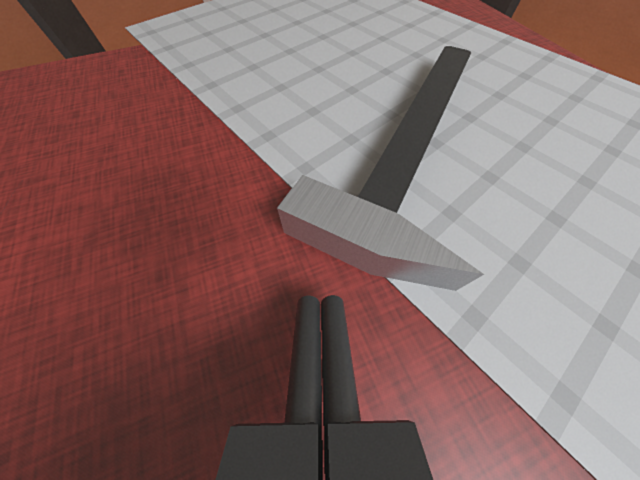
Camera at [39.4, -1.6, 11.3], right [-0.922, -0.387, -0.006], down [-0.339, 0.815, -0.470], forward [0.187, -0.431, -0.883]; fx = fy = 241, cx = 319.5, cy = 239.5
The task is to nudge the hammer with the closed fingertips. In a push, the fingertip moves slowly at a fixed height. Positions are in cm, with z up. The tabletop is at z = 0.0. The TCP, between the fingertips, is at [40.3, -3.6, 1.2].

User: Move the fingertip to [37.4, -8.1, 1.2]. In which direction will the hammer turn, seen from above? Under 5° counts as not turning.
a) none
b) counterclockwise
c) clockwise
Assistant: b
